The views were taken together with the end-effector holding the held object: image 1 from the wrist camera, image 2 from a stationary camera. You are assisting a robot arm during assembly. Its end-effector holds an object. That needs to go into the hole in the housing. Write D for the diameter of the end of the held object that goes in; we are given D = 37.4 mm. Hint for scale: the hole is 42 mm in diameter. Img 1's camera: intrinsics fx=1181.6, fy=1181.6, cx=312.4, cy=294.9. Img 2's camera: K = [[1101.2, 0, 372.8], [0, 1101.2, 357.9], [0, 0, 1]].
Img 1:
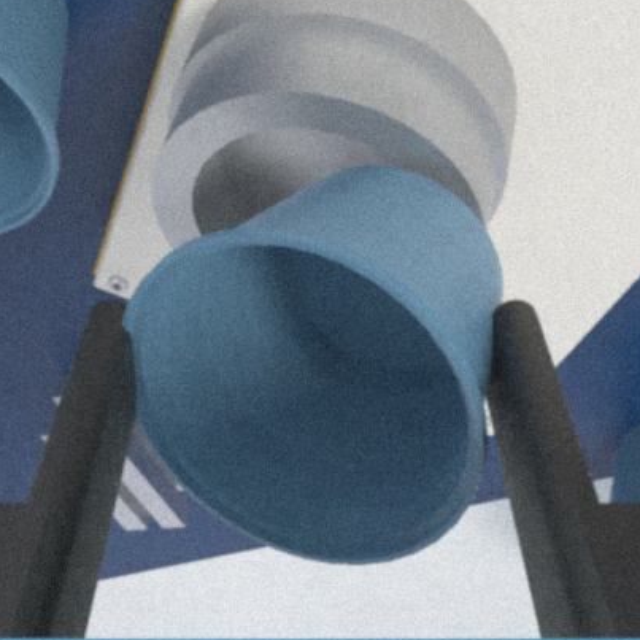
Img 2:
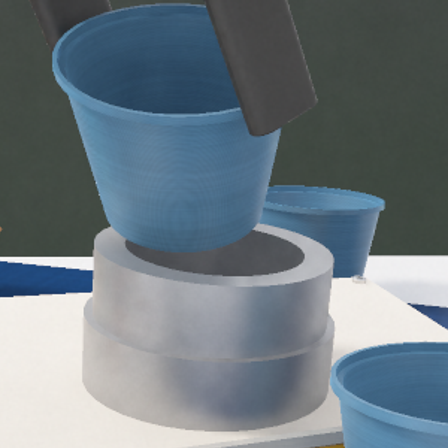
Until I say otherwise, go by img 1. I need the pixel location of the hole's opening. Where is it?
(315, 225)
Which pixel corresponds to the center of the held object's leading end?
(389, 272)
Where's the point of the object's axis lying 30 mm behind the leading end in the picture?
(317, 374)
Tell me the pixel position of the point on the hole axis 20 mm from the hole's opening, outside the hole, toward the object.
(289, 317)
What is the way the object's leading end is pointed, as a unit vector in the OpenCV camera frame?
[0.39, -0.49, 0.78]
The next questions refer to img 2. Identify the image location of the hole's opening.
(216, 248)
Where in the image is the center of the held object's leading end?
(184, 206)
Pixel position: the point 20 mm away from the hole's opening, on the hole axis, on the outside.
(221, 164)
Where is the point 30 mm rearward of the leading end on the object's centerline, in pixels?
(180, 94)
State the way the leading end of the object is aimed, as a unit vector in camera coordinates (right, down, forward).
[-0.08, 0.75, 0.66]
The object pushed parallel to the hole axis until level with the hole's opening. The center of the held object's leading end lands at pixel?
(183, 232)
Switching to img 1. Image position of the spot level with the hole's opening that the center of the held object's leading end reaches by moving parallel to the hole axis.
(396, 243)
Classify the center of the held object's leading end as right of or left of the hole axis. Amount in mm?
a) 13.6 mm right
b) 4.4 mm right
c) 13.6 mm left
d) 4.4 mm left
a
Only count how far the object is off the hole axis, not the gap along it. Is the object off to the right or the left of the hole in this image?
The right
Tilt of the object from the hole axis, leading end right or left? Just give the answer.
right
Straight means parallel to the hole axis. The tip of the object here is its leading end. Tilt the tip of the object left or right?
Left
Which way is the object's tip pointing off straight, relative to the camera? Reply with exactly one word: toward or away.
away
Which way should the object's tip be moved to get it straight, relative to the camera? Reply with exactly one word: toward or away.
toward
